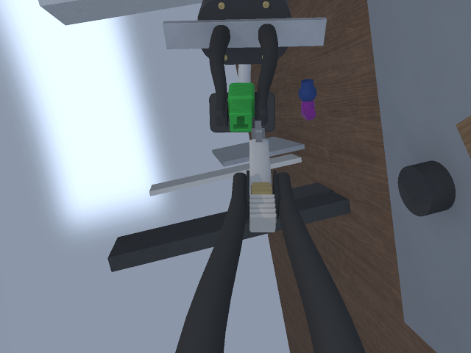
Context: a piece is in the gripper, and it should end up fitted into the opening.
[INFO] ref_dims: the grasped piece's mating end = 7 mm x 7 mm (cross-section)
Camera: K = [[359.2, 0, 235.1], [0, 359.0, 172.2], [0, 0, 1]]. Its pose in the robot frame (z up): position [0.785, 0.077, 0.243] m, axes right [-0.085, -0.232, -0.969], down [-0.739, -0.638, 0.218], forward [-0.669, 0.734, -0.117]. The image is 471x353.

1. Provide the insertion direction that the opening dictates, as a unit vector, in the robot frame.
[0.00, 0.96, -0.26]
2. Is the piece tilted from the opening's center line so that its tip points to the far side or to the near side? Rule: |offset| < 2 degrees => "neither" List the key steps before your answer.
If it were straight, the piece would be seen about 35° from end-on
It's seen about 35° from end-on
Its tail end leans 35 - 35 = 0°
So: neither
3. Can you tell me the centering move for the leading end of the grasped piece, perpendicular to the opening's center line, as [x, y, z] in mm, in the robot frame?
[0.2, 2.4, 8.8]
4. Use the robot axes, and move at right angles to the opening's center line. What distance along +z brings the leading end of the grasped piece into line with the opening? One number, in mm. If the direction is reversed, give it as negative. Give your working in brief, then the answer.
Move right ≈ -9.1 mm, along [-0.06, -0.26, -0.96]
Move to the far side ≈ 0.4 mm, along [-1.00, 0.02, 0.06]
z: -9.1 × -0.96 + 0.4 × 0.06 = 8.8 mm
So: +8.8
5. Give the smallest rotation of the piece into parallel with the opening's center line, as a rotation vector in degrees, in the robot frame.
[-1, 0, 0]
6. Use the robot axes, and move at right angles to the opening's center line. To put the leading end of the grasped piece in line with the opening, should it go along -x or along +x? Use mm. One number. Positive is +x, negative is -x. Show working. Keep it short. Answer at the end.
Move right ≈ -9.1 mm, along [-0.06, -0.26, -0.96]
Move to the far side ≈ 0.4 mm, along [-1.00, 0.02, 0.06]
x: -9.1 × -0.06 + 0.4 × -1.0 = 0.1 mm
So: +0.1
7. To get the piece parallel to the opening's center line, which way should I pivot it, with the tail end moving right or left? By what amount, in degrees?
1 degree left
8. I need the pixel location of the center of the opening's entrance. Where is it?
(240, 123)
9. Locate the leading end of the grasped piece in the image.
(258, 125)
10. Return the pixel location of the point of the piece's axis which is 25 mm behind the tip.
(259, 156)
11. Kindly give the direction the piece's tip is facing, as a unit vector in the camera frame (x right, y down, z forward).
[0.02, -0.67, 0.74]
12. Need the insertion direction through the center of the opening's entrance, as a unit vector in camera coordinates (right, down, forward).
[0.03, -0.67, 0.74]
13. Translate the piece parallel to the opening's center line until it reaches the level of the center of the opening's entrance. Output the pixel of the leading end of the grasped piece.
(257, 122)
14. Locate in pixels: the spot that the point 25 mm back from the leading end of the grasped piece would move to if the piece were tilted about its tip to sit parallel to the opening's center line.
(258, 156)
